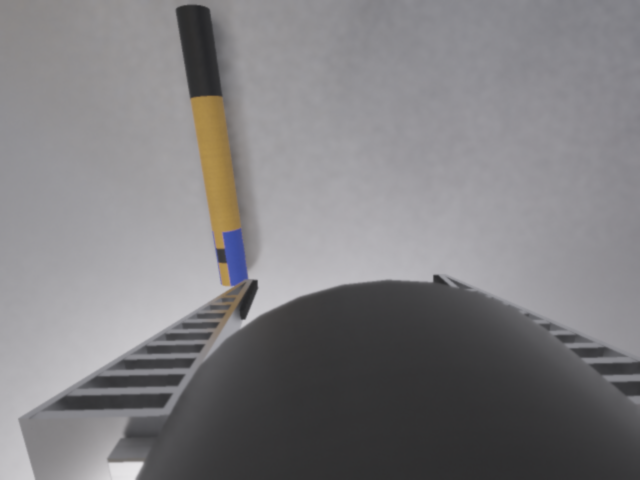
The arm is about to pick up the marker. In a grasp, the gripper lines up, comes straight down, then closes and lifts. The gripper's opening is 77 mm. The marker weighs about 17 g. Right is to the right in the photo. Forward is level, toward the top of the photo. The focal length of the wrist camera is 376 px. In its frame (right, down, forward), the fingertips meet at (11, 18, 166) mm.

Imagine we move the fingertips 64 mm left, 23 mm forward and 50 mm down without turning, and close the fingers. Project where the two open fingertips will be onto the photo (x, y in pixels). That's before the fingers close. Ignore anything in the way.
(154, 211) and (293, 207)

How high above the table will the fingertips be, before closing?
7 mm

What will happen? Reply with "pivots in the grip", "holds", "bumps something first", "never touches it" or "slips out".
holds

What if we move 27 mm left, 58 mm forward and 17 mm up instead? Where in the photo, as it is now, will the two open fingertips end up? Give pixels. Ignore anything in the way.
(168, 150) and (383, 144)

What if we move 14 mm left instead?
(226, 283) and (400, 279)

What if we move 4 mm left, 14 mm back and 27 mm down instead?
(259, 290) and (407, 286)

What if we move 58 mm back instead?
(263, 396) and (423, 392)

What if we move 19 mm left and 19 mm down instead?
(225, 269) and (383, 265)

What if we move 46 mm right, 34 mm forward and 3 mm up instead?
(365, 209) and (552, 204)

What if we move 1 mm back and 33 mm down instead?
(267, 262) and (413, 258)
